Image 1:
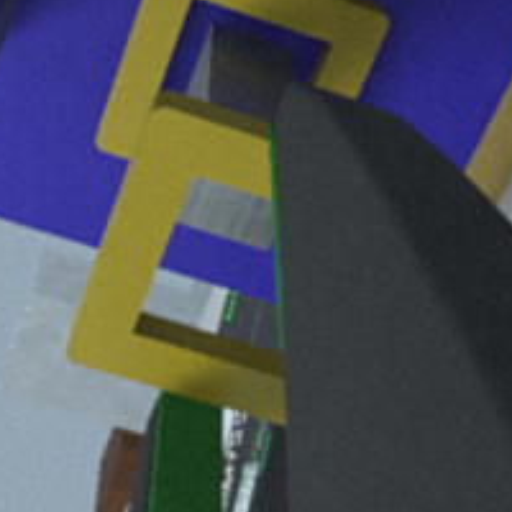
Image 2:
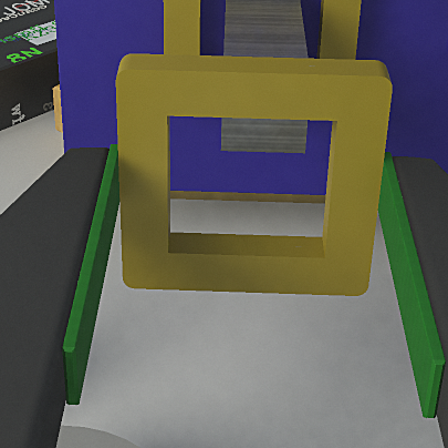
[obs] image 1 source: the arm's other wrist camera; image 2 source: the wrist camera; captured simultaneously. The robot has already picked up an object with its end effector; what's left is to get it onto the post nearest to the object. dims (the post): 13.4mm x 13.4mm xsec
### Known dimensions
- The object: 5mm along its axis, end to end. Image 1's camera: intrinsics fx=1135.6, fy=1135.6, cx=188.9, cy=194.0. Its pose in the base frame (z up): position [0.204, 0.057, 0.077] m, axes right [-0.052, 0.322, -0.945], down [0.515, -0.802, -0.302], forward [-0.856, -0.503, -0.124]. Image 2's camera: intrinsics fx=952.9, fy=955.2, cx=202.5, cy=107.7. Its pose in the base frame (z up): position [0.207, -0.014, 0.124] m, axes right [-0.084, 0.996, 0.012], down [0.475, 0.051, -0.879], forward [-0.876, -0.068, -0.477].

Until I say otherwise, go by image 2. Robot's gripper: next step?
It's lined up and straight, so guide it straight on.
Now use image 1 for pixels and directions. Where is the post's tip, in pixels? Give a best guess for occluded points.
(237, 194)
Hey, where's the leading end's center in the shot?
(253, 262)
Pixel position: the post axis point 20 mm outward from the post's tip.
(237, 277)
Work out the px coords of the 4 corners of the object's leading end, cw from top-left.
(157, 84), (456, 183), (335, 415), (67, 335)
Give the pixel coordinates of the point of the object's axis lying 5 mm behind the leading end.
(253, 285)
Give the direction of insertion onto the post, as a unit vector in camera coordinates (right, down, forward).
[0.04, -0.48, 0.88]
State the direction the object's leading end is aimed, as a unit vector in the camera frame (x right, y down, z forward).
[0.04, -0.48, 0.88]
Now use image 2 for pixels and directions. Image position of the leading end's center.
(248, 170)
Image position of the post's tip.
(264, 115)
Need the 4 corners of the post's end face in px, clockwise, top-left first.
(222, 75), (310, 77), (305, 153), (220, 150)
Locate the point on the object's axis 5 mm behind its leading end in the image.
(249, 189)
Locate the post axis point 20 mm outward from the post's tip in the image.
(267, 185)
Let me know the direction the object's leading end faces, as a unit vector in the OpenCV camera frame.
[0.04, -0.48, 0.88]
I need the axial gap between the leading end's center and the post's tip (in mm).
11.5 mm
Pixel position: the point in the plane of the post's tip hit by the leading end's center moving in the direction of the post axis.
(248, 130)
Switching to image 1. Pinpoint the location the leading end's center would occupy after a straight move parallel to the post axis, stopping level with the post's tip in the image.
(252, 216)
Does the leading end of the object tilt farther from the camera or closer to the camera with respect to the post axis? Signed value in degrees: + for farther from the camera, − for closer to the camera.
0.0
